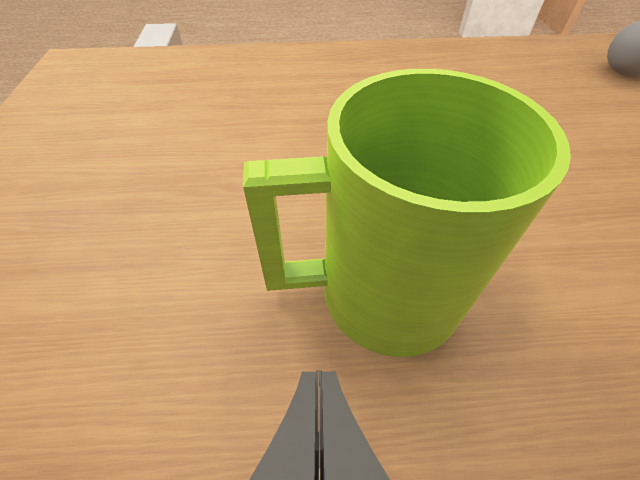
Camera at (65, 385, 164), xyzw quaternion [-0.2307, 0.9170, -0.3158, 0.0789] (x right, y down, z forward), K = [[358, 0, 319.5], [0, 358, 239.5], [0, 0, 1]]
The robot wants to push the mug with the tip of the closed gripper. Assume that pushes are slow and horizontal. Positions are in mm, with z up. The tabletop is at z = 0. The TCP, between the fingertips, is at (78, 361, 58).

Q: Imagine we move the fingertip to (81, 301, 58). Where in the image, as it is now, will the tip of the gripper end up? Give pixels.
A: (388, 242)

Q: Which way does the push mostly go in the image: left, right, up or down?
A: up

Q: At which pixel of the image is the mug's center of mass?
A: (393, 239)

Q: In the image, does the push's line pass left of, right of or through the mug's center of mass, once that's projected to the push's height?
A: Through it

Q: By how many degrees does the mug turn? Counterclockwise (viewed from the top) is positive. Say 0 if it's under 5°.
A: 0

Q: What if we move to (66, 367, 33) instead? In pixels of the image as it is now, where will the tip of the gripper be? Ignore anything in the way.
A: (343, 454)

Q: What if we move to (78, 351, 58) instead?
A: (334, 363)

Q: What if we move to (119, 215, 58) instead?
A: (380, 102)

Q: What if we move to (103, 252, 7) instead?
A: (369, 223)

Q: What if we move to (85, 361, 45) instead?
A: (299, 394)

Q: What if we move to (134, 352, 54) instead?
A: (188, 295)

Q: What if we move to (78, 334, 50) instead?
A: (355, 327)

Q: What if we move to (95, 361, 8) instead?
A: (283, 407)
